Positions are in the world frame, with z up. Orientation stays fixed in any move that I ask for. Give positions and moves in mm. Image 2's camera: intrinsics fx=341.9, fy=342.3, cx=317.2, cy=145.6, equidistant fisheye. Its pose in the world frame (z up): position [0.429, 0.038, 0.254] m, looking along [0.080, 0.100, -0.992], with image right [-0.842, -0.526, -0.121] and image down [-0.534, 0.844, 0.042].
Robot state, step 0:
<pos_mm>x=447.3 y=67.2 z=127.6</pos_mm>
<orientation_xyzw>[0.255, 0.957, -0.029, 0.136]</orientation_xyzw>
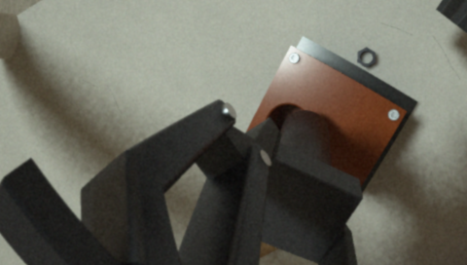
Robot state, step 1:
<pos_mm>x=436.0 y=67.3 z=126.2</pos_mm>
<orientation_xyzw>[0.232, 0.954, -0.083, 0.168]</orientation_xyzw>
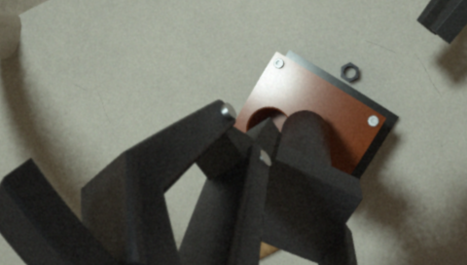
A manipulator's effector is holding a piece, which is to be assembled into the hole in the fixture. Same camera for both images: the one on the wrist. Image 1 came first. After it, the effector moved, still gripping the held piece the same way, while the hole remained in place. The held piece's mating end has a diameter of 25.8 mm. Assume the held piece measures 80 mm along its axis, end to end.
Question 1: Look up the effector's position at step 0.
x=447.3 y=67.2 z=127.6

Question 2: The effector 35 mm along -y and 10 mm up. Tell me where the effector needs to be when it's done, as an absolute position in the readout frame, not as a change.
x=436.0 y=32.3 z=136.2
